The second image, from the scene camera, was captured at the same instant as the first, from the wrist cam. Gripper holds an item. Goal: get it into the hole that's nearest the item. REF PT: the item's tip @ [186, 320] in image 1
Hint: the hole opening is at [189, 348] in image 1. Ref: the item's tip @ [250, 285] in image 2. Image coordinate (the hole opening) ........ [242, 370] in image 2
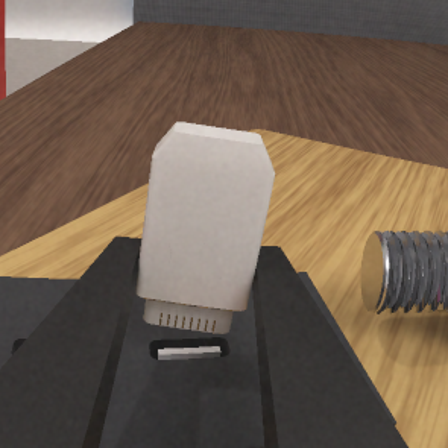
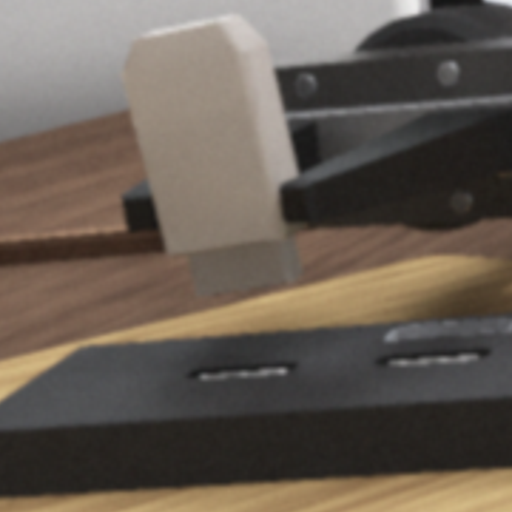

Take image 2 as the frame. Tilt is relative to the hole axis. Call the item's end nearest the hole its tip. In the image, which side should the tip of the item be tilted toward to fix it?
Left
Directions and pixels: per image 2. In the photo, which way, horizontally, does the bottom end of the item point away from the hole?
Right
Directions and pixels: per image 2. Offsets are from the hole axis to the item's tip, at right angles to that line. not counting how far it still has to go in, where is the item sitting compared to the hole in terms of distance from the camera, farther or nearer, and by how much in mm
farther, 5 mm
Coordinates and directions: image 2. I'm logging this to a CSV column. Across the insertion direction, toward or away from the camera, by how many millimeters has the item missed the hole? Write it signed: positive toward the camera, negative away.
-5
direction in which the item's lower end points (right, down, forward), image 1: [-0.15, 0.97, 0.18]
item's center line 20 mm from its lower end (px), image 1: [198, 251]
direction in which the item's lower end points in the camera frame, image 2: [0.21, 0.92, 0.32]
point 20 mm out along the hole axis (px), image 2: [227, 265]
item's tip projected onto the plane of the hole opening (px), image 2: [260, 362]
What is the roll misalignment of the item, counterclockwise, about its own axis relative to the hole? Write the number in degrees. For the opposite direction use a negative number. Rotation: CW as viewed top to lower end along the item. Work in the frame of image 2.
-10
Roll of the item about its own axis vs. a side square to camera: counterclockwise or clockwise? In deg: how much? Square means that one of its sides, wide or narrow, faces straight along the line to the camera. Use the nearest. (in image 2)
27 degrees clockwise
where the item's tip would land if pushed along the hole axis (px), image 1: [184, 363]
